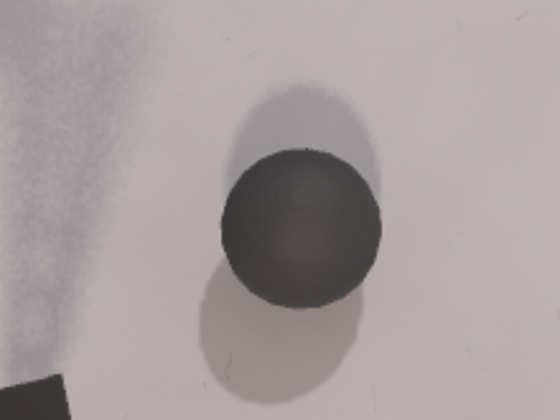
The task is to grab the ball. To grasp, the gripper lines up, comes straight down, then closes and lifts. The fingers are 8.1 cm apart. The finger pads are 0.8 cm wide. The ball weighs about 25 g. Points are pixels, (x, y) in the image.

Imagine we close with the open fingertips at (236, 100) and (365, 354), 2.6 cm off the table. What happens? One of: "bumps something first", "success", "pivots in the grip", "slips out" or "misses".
success
